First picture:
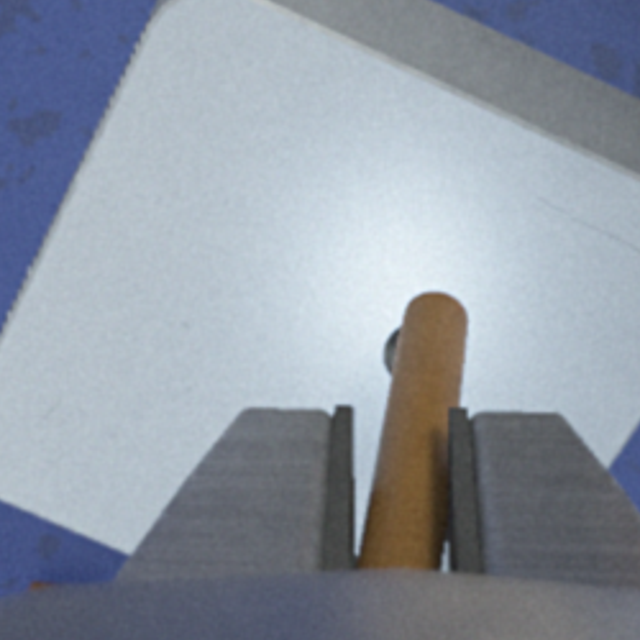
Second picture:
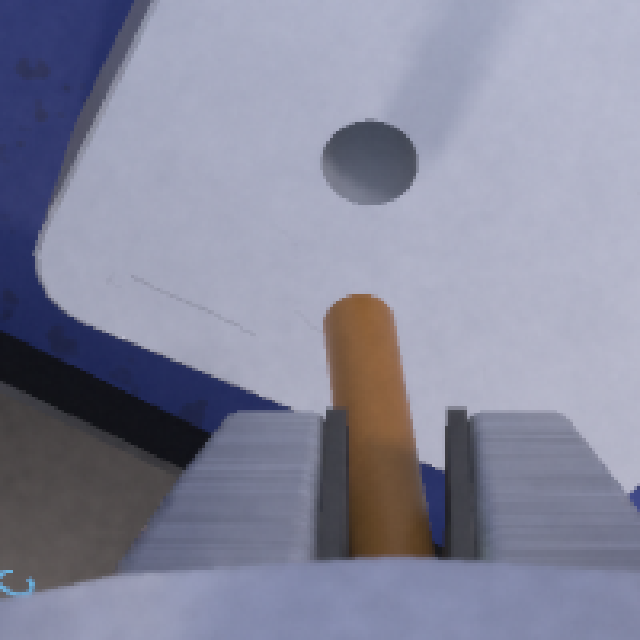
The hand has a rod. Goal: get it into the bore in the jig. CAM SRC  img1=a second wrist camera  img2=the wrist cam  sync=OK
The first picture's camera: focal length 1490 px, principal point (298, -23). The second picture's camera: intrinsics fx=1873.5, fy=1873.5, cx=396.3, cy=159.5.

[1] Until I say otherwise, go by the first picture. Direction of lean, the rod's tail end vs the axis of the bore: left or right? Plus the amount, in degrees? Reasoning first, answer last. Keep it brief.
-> Tip at (435, 320)
20 mm back along its center line: (411, 484)
If it were straight, that would be at (443, 494)
The difference has a component of 31.5 px left
At about 15.9 px/mm, that's 31.5 / 15.9 = 2.0 mm
Its tail end leans asin(2.0 / 20) = 6° that way, so its tip points right
Answer: 6° left
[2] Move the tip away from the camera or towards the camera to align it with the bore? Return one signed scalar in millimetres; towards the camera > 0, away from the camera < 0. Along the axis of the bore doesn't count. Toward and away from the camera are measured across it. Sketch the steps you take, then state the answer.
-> The first picture: tip at (435, 320), bore at (424, 355)
The second picture: tip at (359, 323), bore at (369, 163)
Let g be the gap along the axis, d the offset away from the first picture's camera, and s the offset to the right in the first picture
s ≈ 1.0 mm
In the first picture it looks -2.6 mm out along the axis: 0.55 g + 0.83 d - 0.01 s = -2.6
In the second picture it looks 11.3 mm out along the axis: 0.48 g - 0.88 d + 0.06 s = 11.3
Solving: g = 8.0 mm, d = -8.4 mm
Answer: -8.4
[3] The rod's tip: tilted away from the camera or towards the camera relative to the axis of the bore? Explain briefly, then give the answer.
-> If it were straight, the rod would be seen about 32° from end-on
It's seen about 31° from end-on
Its tail end leans 32 - 31 = 1° towards the camera, so its tip points away from the camera
Answer: away
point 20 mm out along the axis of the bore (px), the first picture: (429, 518)
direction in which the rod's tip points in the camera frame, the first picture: [0.16, -0.30, 0.94]
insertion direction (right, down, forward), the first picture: [0.06, -0.33, 0.94]
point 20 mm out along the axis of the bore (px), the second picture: (365, 316)
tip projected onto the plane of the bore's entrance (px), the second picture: (360, 264)
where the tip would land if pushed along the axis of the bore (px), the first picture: (433, 265)
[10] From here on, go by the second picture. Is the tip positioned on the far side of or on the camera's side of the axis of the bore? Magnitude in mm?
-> 8.5 mm to the far side
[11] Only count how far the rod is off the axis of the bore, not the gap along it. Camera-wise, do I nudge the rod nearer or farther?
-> nearer
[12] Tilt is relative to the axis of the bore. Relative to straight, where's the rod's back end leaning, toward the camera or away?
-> It's leaning away from the camera.
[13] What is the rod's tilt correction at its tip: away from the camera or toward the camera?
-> The tip needs 2° away from the camera.
